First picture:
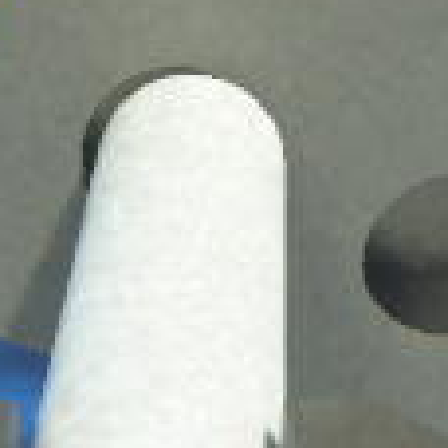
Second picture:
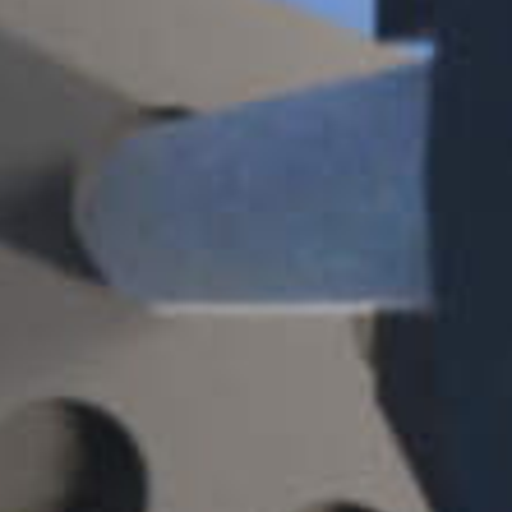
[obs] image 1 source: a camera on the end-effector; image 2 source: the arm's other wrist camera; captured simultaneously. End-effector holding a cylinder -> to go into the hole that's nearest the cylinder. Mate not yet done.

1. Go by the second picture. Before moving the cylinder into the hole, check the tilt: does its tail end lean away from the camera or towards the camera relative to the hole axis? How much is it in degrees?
1 degree towards
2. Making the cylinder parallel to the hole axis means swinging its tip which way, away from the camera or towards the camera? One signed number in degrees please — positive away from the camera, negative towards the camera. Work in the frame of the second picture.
-1
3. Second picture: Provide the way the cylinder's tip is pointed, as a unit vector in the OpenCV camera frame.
[-0.18, 0.05, 0.98]
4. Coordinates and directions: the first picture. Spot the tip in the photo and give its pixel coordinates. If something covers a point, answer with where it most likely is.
(190, 167)
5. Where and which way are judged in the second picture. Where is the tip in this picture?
(174, 217)
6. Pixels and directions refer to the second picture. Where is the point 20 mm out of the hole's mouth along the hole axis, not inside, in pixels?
(241, 202)
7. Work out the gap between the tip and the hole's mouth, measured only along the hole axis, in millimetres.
2.5
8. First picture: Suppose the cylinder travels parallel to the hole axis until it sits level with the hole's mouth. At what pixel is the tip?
(190, 158)
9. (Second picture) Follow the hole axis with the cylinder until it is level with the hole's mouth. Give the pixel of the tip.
(166, 216)
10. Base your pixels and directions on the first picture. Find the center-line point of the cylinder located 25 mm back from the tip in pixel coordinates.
(179, 272)
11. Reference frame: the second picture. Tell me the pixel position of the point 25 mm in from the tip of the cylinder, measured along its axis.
(273, 205)
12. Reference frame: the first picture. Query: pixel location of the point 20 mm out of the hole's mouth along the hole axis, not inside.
(176, 238)
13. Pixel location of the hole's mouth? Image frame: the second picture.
(164, 200)
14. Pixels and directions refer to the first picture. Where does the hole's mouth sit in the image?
(173, 160)
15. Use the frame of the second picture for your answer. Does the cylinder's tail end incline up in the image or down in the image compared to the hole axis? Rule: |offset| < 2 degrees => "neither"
Up
